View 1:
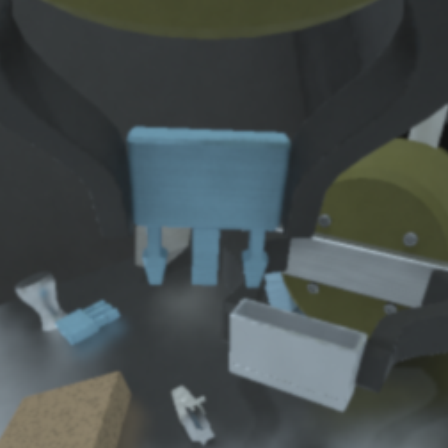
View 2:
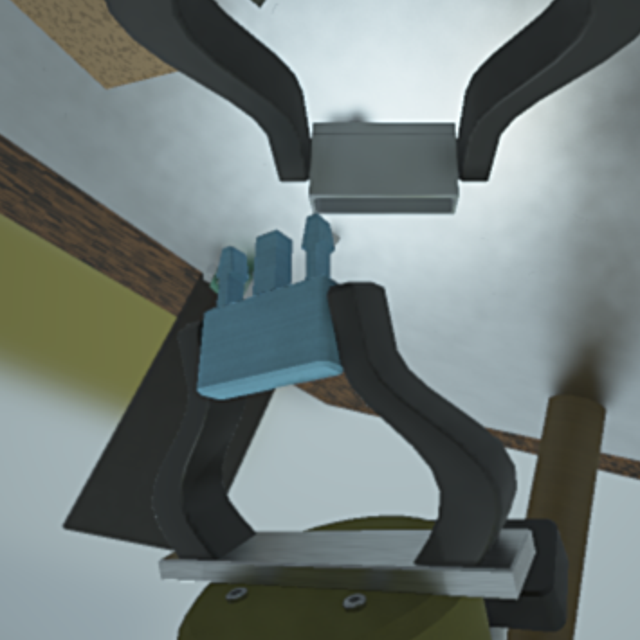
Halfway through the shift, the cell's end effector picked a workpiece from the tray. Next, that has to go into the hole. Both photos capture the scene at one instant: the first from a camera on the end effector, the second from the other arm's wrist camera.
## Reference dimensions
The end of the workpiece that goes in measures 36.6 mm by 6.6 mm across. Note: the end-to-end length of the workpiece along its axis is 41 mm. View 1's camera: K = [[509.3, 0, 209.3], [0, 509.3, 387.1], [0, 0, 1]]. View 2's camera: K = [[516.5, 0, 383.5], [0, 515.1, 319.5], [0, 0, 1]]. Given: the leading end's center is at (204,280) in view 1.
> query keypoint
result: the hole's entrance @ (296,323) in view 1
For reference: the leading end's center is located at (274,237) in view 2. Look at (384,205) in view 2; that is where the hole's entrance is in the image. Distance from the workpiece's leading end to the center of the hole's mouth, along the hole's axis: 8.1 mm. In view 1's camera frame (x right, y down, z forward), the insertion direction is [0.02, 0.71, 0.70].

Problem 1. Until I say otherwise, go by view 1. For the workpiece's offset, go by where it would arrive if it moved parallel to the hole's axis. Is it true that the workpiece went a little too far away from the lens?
Yes
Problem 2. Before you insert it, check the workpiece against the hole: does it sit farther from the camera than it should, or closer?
Farther
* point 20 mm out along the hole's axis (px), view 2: (384,272)
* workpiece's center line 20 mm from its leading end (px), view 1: (206,217)
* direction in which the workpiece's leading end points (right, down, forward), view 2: [-0.04, -0.92, 0.38]
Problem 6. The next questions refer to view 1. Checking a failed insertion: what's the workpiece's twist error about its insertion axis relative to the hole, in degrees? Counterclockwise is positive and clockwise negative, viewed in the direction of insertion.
29°
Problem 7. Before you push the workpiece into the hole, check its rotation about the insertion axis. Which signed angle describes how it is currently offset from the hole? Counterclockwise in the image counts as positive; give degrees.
+29°
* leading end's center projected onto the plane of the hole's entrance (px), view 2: (276,211)
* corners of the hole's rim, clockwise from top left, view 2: (312,197), (455,197), (451,213), (316,213)
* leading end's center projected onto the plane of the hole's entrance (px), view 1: (205,302)
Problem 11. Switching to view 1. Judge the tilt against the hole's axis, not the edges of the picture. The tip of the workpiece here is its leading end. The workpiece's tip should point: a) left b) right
b
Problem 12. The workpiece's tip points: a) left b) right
a
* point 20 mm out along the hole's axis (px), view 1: (303,264)
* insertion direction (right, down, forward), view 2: [0.00, -0.94, 0.34]
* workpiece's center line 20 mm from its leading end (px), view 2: (271,303)
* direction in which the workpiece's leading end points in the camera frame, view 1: [-0.04, 0.73, 0.68]
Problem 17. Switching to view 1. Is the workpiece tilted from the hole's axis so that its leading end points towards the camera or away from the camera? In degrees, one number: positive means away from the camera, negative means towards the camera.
-2
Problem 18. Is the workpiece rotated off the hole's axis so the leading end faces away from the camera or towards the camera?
towards
